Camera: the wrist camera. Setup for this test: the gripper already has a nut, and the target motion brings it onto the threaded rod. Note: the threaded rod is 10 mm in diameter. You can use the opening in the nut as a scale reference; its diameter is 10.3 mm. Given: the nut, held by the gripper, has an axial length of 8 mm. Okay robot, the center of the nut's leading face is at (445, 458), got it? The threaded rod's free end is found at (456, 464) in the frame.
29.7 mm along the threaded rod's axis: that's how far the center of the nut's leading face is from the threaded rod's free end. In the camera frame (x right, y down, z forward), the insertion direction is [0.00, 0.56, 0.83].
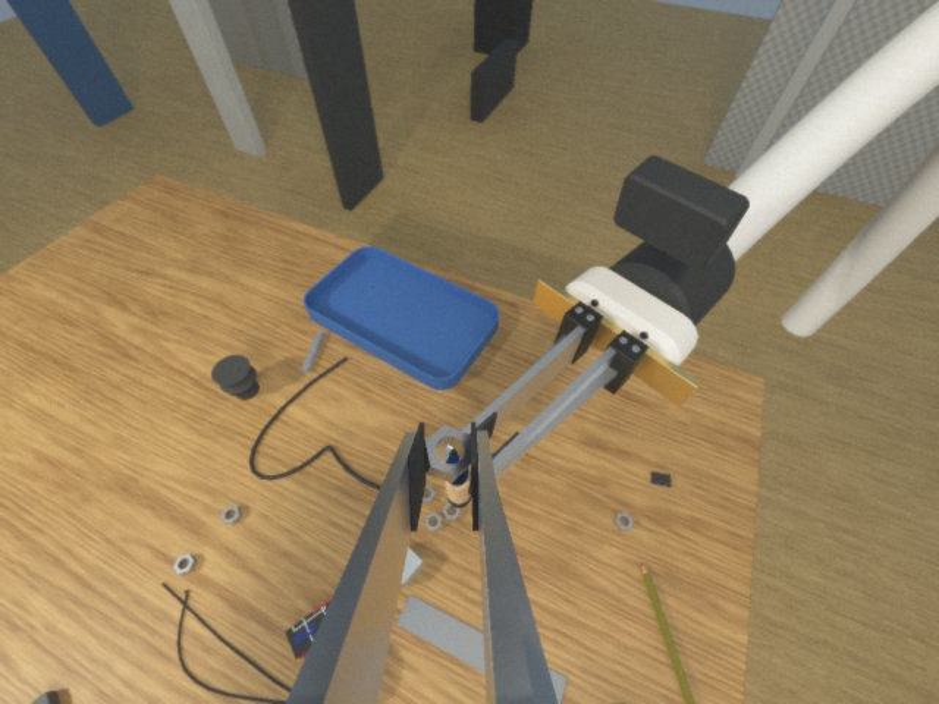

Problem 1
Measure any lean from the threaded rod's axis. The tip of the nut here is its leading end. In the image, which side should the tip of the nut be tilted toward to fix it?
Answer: Right
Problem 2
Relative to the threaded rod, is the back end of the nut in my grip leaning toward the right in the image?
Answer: Yes
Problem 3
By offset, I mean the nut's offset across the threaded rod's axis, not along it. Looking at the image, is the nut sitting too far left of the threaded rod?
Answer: Yes
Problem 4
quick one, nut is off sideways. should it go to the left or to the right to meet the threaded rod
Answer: to the right
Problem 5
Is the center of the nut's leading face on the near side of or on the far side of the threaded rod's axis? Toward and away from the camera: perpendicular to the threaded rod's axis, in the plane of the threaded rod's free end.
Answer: near side
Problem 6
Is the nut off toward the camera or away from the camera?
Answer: toward the camera
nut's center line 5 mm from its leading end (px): (448, 453)
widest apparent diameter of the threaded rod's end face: 22 px
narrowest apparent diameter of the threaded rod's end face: 21 px
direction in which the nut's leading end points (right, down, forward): [-0.24, 0.55, 0.80]
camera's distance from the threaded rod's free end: 19.0 cm
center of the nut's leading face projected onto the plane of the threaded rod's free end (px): (448, 482)
